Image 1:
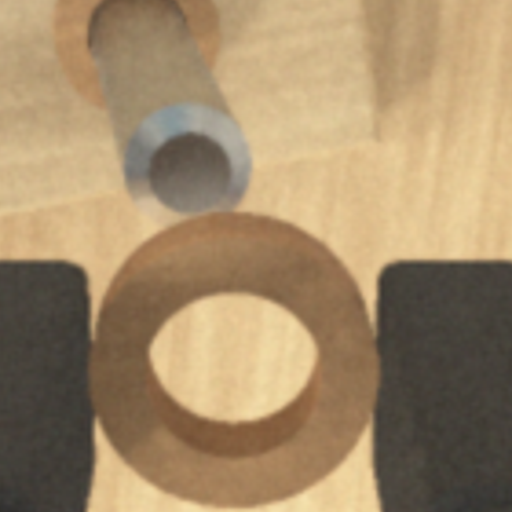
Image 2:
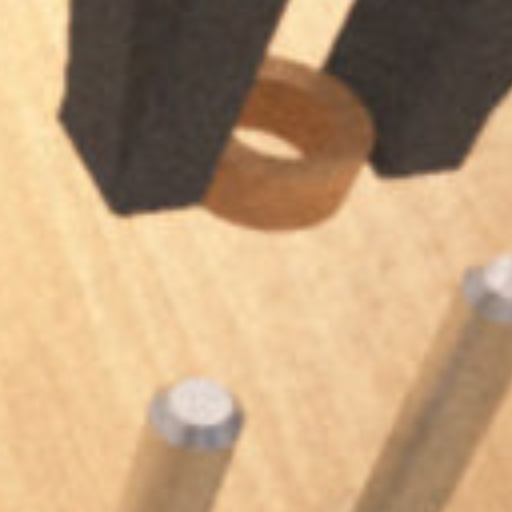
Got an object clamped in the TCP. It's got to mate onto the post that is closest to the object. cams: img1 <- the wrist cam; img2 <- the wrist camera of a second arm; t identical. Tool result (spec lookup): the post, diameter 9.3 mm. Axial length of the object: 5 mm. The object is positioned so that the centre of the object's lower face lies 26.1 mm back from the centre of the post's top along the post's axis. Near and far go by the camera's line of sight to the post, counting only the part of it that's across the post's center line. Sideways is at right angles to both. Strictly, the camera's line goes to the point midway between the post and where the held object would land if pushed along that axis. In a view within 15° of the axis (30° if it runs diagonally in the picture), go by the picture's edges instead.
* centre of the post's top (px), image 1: (190, 173)
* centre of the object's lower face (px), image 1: (233, 344)
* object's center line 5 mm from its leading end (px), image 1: (233, 375)
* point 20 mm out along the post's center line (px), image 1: (221, 257)
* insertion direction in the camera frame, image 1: [-0.13, -0.40, 0.91]
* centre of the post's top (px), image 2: (200, 401)
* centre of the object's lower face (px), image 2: (254, 168)
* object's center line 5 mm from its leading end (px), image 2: (276, 121)
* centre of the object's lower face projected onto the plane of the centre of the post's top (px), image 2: (186, 376)
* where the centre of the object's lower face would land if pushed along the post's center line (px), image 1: (190, 219)

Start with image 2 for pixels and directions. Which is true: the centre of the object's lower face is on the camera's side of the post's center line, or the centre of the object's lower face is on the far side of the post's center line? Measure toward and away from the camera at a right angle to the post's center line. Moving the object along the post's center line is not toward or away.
far side

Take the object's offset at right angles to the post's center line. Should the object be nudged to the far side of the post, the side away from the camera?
No

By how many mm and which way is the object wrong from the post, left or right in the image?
2.0 mm left

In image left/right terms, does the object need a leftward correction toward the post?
No

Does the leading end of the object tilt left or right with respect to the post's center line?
left

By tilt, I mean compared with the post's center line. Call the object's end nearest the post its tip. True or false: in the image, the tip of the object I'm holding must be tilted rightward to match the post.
True

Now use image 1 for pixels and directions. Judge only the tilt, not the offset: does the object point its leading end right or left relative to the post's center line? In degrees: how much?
right, 6°
